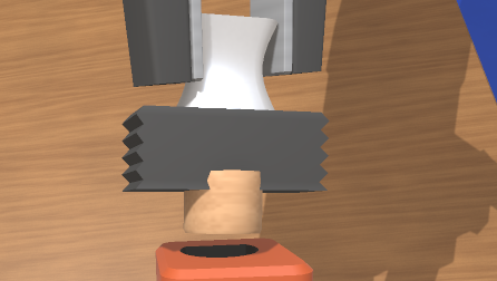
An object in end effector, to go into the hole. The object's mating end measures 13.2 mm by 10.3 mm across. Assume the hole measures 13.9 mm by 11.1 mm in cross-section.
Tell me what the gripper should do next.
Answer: Tilt the object's tail end 8 degrees toward the viewer, pivoting on its tip. Roll it 14 degrees clockwise, as seen from its tail end. Shift the object 0.6 mm to the left and 4.1 mm away from the viewer. Then push it straight in.
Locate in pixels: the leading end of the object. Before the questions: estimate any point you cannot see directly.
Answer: (222, 232)
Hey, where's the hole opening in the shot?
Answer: (218, 249)
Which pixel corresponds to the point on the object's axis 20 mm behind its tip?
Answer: (223, 114)
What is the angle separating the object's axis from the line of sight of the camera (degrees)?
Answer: 88
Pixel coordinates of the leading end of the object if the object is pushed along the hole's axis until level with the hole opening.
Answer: (222, 254)
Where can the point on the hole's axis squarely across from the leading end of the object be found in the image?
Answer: (218, 229)
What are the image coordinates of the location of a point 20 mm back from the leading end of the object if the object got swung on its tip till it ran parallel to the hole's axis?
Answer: (220, 113)
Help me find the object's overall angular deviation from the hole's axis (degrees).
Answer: 8
